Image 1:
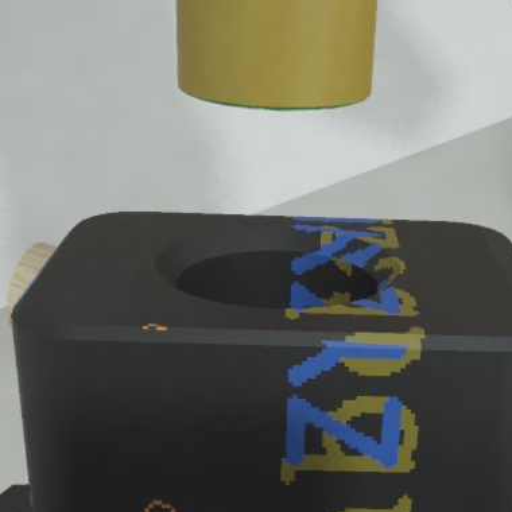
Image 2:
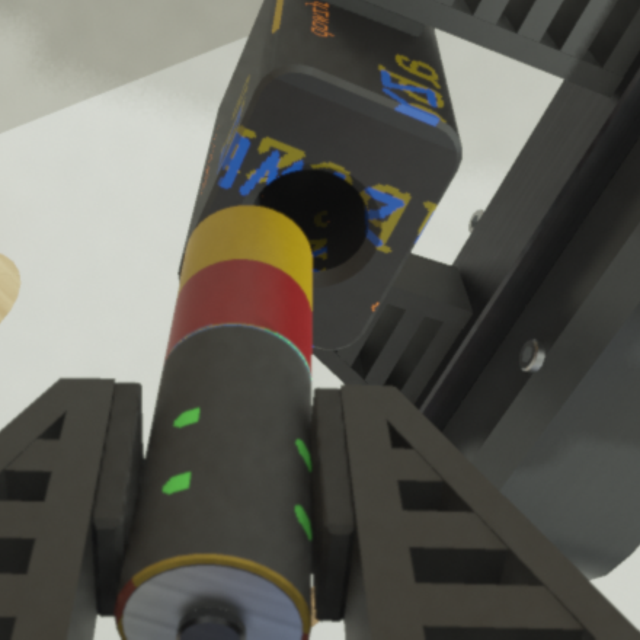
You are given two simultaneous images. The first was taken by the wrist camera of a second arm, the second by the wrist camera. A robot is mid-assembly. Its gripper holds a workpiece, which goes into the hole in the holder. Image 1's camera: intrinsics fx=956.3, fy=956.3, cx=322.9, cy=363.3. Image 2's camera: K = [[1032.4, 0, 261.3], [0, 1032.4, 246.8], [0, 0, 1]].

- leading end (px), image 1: [275, 92]
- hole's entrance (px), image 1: [278, 263]
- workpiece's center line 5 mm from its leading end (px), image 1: [276, 21]
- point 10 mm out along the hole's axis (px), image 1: [281, 123]
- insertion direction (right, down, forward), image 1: [-0.04, 0.91, 0.42]
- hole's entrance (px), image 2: [309, 228]
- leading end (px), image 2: [248, 259]
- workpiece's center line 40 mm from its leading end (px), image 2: [222, 523]
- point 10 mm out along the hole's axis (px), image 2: [307, 271]
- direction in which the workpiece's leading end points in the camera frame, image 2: [0.04, -0.52, 0.85]
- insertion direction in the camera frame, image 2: [0.06, -0.52, 0.85]
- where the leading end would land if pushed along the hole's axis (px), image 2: [255, 212]
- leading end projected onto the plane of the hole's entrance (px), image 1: [272, 234]
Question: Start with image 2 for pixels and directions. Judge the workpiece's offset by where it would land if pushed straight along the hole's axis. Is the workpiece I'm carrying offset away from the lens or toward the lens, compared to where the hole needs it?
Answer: It's offset toward the lens.
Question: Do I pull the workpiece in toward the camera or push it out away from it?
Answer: Push it out away from the camera, 1.5 mm.
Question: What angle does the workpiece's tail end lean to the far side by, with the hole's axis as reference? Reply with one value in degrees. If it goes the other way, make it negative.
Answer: 0
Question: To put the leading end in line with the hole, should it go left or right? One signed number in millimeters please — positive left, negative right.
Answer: -6.7
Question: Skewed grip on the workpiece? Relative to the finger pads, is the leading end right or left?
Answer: right
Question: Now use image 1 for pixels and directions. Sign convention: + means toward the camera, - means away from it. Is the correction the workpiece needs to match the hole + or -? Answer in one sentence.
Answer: The correction is +.
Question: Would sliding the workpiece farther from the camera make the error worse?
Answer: Yes
